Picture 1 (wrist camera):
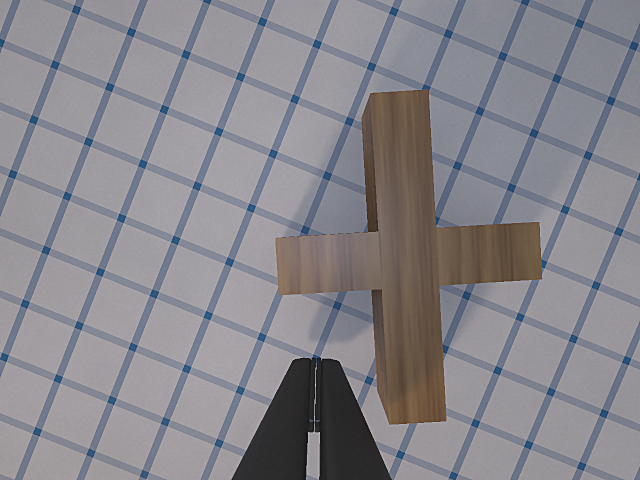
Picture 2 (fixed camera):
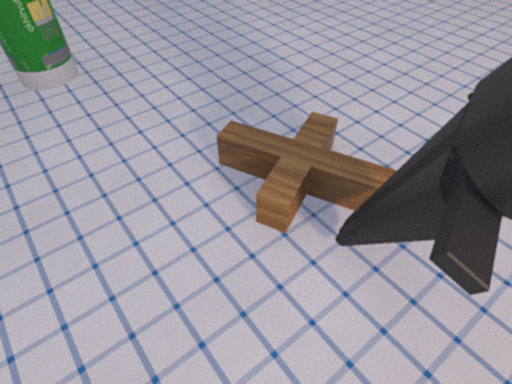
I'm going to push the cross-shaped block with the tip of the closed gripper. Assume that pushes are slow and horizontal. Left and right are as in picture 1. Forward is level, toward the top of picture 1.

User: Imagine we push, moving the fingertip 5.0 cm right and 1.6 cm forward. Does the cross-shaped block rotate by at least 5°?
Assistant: Yes.
